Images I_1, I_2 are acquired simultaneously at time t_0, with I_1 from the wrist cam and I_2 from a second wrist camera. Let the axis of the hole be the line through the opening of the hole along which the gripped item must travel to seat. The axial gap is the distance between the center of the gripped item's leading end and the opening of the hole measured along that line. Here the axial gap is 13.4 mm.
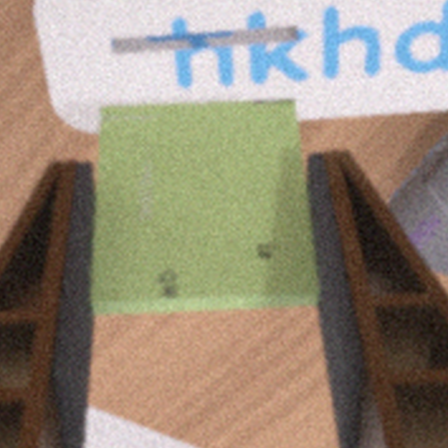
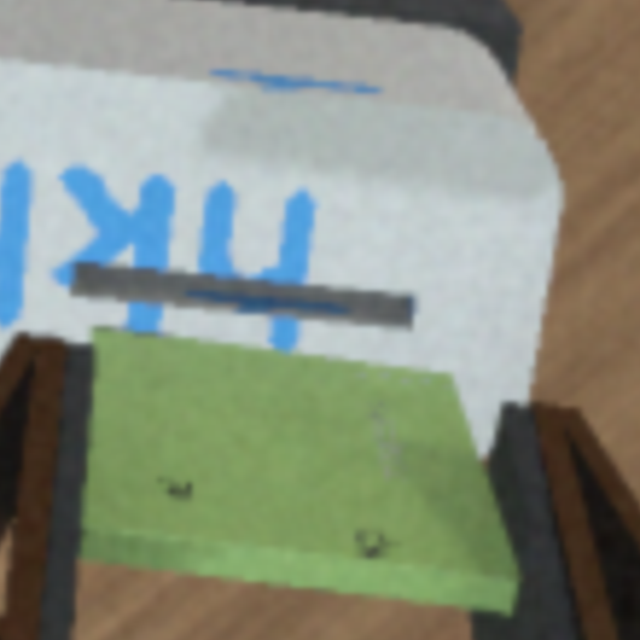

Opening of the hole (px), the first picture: (204, 40)
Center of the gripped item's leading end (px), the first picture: (198, 107)
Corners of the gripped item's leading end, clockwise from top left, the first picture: (100, 104), (295, 97), (294, 110), (101, 117)
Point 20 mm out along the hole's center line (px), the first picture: (209, 142)
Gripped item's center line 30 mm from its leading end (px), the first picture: (205, 291)
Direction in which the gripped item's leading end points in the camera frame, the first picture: [-0.05, -0.70, 0.71]
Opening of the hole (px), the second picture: (244, 295)
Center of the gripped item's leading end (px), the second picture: (271, 363)
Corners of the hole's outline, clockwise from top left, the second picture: (73, 260), (417, 295), (412, 330), (69, 296)
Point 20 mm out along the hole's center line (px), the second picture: (257, 397)
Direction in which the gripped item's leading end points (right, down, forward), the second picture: [-0.08, -0.38, 0.92]
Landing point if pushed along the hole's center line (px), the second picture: (261, 297)
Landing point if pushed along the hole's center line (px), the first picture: (195, 40)
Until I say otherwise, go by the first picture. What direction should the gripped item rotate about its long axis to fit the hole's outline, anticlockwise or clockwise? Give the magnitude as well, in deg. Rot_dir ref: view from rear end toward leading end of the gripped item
Anticlockwise, 2°
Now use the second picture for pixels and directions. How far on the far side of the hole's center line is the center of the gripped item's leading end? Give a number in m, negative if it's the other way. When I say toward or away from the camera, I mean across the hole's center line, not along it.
+0.0003
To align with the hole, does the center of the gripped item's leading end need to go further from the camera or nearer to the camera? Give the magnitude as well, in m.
Nearer, 0.0003 m
